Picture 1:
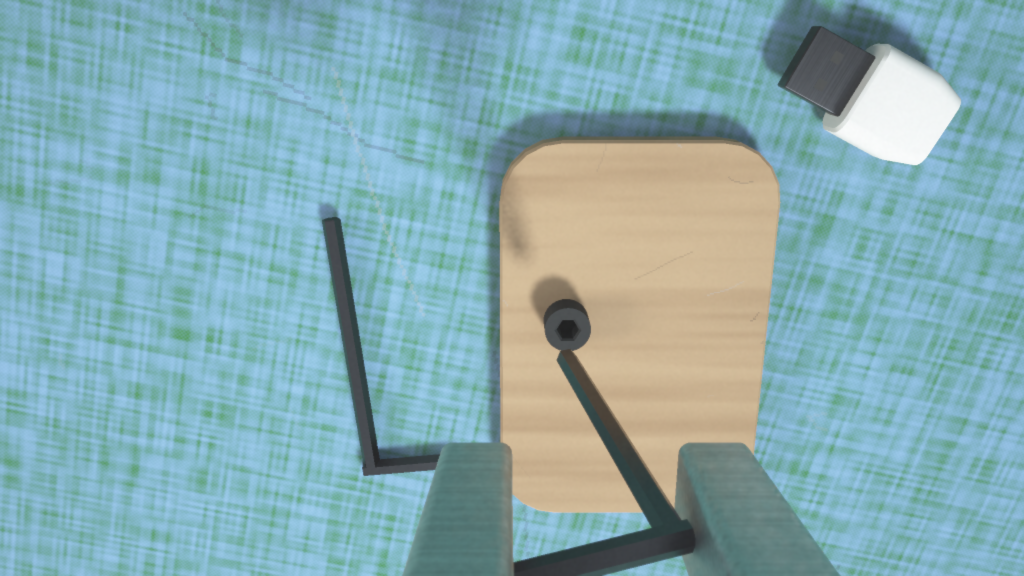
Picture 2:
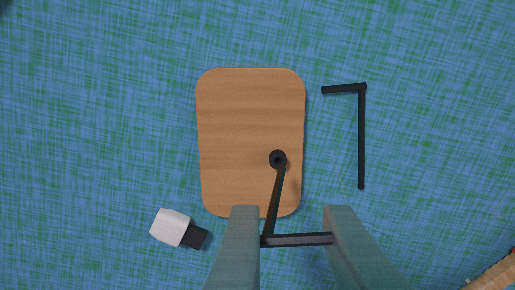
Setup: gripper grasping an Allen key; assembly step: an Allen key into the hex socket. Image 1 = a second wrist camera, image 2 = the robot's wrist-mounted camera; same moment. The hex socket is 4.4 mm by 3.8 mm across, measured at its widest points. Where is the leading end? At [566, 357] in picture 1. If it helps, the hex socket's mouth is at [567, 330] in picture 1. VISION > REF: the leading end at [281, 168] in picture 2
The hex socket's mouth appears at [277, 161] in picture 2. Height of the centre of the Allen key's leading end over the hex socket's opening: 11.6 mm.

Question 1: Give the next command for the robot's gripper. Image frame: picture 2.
Tilt the Allen key's back end 9° right, pivoting on its leading end. Twist it 10° clockwise, as seen from its back end. Shift the Allen key 1.3 mm left and 0.7 mm to the far side. Then push it straight in.
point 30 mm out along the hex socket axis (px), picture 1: [581, 397]
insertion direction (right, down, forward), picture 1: [0.00, -0.31, 0.95]
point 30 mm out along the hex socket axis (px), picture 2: [282, 187]
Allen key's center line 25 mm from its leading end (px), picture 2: [276, 193]
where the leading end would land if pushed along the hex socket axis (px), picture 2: [280, 159]
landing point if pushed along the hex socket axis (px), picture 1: [562, 334]
